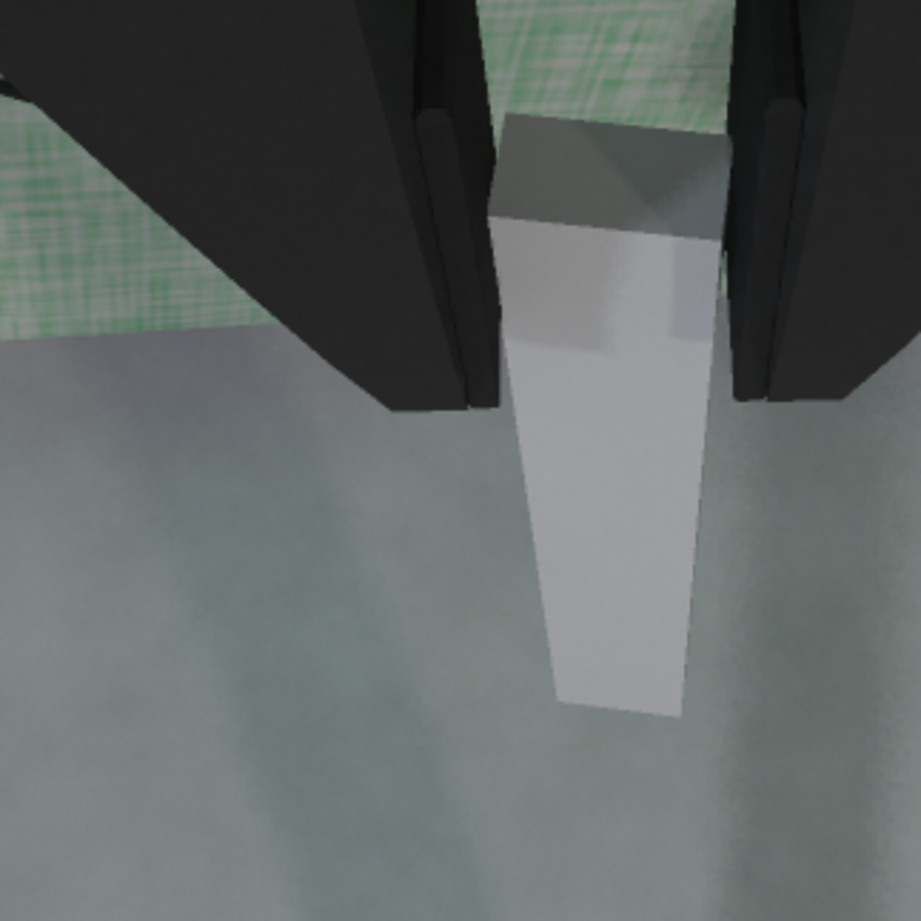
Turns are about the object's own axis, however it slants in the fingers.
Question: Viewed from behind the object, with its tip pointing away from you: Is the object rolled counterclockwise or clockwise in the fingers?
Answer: clockwise

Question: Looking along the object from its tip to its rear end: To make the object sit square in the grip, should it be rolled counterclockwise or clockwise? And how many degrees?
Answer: clockwise, 9 deg

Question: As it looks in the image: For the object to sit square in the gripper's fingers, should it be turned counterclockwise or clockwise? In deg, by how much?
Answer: counterclockwise, 9 deg

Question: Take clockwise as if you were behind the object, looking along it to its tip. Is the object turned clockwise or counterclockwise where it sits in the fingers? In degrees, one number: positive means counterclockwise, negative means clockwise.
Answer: -9
